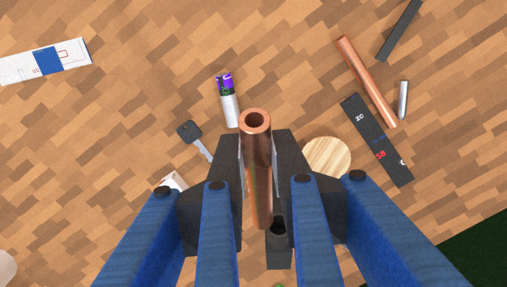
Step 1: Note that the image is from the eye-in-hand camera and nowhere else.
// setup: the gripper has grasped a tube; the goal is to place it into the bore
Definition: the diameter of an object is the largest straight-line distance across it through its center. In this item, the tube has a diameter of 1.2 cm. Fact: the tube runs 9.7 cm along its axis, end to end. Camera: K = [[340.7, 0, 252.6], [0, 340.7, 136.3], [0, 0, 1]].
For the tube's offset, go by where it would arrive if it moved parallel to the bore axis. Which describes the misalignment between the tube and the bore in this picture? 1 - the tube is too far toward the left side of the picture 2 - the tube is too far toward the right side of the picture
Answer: 1
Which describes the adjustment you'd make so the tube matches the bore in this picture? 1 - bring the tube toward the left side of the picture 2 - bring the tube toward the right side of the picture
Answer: 2
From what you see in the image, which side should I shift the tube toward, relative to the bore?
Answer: The right
